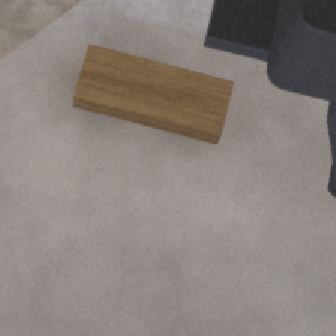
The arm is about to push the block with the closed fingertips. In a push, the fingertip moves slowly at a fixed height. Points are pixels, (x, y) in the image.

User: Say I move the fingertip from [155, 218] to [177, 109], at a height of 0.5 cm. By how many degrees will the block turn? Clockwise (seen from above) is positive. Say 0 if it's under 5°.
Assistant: -26
